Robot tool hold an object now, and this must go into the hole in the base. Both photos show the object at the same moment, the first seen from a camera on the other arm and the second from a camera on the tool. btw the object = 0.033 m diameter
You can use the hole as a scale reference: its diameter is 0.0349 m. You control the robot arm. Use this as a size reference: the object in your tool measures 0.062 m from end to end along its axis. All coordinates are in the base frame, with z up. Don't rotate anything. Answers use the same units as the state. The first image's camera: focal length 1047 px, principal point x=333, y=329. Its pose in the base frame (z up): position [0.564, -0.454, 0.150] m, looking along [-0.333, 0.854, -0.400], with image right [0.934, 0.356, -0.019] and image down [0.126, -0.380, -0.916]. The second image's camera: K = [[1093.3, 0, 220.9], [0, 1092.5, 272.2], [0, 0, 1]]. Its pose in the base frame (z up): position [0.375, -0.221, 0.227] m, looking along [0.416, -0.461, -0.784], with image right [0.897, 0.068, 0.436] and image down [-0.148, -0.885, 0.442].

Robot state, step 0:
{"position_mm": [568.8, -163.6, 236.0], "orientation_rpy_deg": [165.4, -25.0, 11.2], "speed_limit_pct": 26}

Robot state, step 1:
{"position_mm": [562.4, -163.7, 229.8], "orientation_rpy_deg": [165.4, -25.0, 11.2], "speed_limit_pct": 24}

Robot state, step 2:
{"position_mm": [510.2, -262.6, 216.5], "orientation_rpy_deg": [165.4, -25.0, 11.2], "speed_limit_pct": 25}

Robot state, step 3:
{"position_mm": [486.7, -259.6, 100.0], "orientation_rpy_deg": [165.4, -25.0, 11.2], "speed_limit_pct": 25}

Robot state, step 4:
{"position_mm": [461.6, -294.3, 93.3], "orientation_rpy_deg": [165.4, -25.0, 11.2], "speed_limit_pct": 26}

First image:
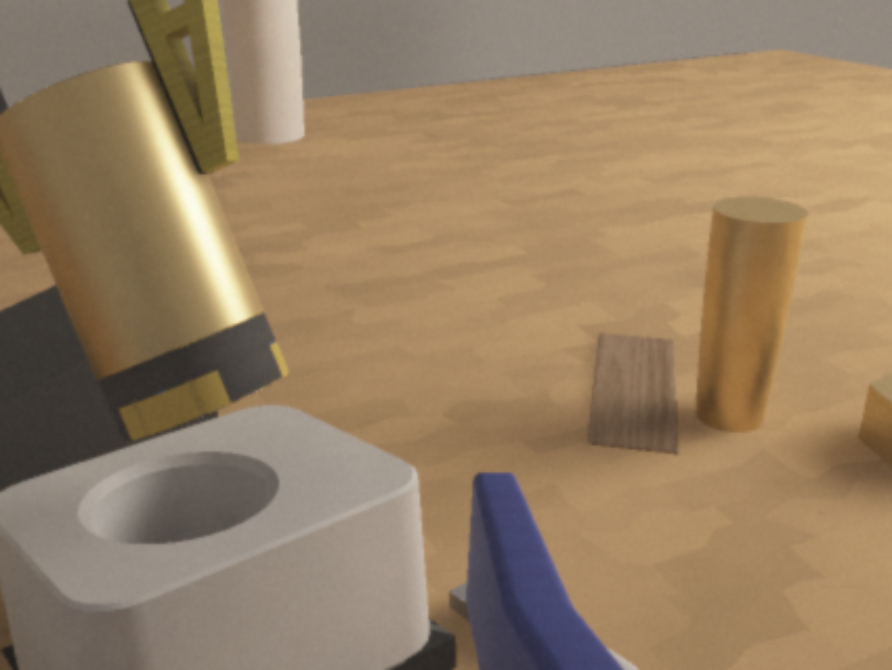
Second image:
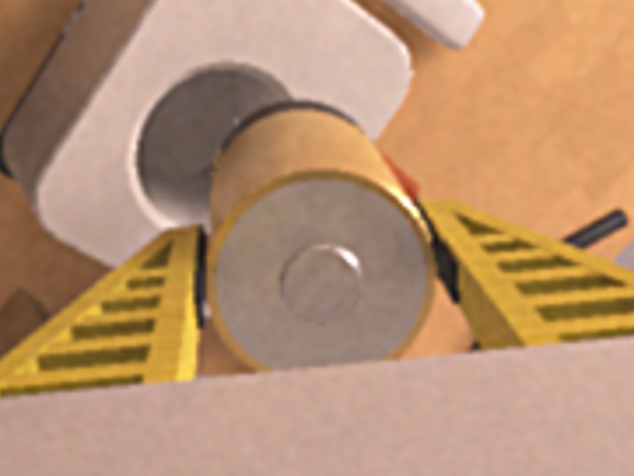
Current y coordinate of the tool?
-294.3 mm
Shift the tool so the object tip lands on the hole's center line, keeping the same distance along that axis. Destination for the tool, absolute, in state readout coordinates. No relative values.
[452.5, -293.7, 92.3]
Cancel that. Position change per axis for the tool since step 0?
[-107.2, -130.7, -142.7]
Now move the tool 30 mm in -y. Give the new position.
[461.6, -324.3, 93.3]
